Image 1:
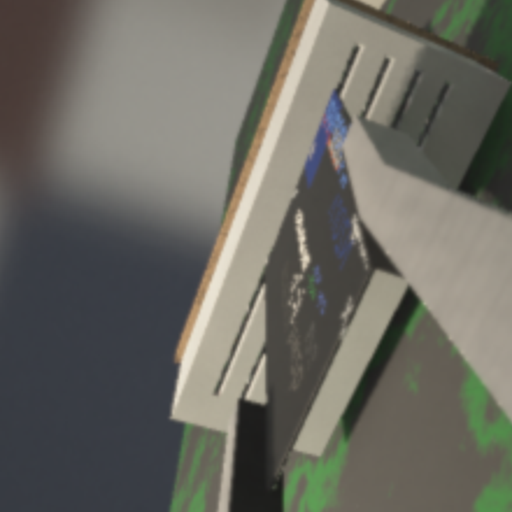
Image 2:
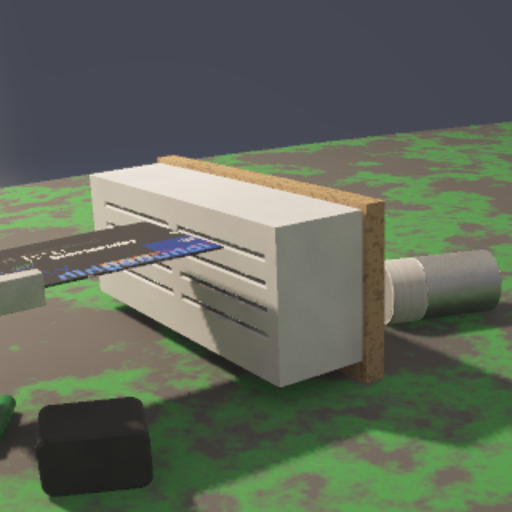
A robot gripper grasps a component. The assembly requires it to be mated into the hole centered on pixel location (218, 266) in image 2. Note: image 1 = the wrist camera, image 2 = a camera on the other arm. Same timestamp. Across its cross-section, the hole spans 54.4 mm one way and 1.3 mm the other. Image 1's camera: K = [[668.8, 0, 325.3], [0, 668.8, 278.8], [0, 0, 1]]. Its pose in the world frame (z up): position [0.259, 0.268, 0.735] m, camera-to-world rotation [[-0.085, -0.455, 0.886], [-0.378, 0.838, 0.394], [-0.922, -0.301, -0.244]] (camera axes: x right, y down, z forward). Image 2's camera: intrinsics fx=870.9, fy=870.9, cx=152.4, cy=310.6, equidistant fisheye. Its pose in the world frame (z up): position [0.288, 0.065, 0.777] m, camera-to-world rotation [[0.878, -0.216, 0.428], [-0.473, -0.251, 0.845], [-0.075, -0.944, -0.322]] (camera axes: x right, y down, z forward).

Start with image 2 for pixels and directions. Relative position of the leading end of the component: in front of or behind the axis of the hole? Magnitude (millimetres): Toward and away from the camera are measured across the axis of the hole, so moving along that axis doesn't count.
Behind, 6.9 mm
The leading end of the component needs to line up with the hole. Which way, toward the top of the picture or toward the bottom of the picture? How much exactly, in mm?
Down, 13.8 mm
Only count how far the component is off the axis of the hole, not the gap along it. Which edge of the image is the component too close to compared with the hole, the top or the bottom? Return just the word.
top
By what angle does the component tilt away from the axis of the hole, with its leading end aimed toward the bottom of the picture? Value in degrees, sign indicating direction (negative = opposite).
0
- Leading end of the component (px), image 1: (298, 184)
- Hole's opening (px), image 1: (348, 154)
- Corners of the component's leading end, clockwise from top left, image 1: (331, 93), (334, 94), (268, 265), (265, 265)
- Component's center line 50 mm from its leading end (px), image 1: (310, 267)
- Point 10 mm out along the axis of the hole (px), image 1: (352, 165)
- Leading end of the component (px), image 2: (182, 233)
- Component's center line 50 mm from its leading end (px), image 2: (47, 261)
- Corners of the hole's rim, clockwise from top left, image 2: (180, 250), (262, 282), (262, 285), (180, 253)
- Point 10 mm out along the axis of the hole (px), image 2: (193, 272)
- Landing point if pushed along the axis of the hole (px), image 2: (200, 229)
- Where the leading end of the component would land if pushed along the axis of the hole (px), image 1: (297, 175)
